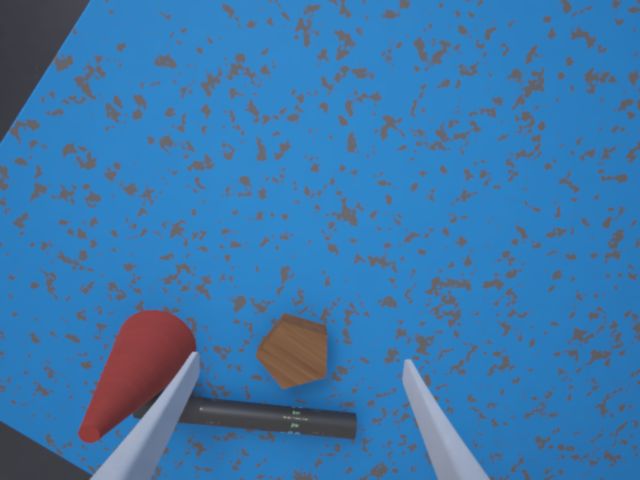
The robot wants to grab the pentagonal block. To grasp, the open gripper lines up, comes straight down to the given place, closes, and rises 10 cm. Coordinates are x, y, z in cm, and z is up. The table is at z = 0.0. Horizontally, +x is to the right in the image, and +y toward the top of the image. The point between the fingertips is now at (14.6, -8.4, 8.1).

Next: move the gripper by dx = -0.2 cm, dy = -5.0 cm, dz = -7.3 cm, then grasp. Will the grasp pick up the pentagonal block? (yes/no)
yes
